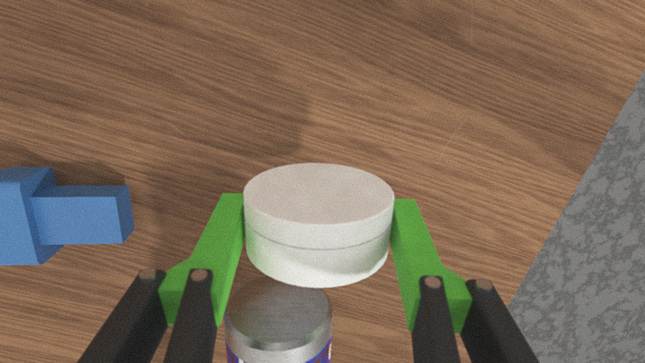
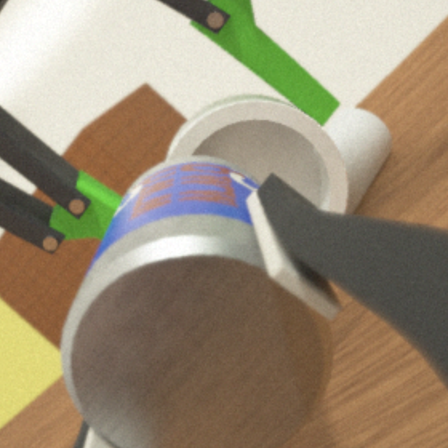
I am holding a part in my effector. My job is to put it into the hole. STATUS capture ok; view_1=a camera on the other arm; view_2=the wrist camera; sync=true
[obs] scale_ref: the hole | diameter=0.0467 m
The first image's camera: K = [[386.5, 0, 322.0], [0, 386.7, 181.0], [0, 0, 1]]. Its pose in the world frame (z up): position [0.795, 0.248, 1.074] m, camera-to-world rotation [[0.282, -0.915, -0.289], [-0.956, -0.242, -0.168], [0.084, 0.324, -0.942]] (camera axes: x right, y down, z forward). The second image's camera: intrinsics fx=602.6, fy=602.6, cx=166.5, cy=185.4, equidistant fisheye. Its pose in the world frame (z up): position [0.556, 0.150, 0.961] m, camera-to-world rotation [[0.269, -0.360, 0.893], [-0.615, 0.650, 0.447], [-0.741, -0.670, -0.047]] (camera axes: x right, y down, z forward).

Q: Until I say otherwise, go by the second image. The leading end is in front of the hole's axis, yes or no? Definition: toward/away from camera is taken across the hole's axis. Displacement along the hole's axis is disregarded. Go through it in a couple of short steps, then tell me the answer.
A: The second image: leading end at [197, 236], hole at [255, 195]
The first image: leading end at [278, 304], hole at [317, 243]
Let g be the gap along the axis, d the offset away from the second image's camera, and s the offset to the right in the second image
s ≈ -18.5 mm
In the second image it looks 4.5 mm out along the axis: 0.26 g + 0.95 d + 0.18 s = 4.5
In the first image it looks 25.5 mm out along the axis: 0.85 g - 0.4 d - 0.35 s = 25.5
Solving: g = 23.3 mm, d = 1.9 mm
Final answer: no
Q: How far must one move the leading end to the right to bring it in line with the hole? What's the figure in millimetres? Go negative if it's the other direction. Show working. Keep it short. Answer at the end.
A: Leading end at [197, 236], hole at [255, 195]
Gap along the axis ≈ 23.3 mm
Pushed straight in, it lands at [197, 213]
Its miss has a component of 60.8 px to the left
Scale that way ≈ 3.28 px/mm
Offset = 60.8 / 3.28 = 18.5 mm
Final answer: 18.5
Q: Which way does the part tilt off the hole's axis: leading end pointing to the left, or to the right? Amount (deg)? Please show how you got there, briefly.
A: Leading end at [197, 236]
50 mm back along its center line: [197, 317]
If it were straight, that would be at [197, 317]
The difference has a component of 0.0 px to the right
At about 5.25 px/mm, that's 0.0 / 5.25 = 0.0 mm
Its rear end leans asin(0.0 / 50) = 0° that way
Final answer: 0°
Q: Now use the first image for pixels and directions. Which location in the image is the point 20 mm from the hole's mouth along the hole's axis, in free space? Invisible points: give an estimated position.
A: [316, 282]
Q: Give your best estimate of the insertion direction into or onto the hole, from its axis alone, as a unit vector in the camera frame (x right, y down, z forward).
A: [0.03, -0.92, -0.39]
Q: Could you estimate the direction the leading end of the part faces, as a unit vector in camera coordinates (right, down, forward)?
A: [0.03, -0.92, -0.39]
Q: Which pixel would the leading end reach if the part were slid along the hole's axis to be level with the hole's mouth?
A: [278, 257]
